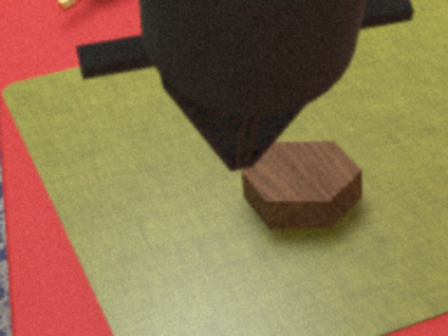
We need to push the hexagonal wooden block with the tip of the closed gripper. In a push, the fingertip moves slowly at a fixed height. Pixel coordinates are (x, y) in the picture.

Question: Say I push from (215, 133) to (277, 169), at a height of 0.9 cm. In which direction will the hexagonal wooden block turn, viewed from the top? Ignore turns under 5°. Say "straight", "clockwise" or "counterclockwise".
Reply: straight
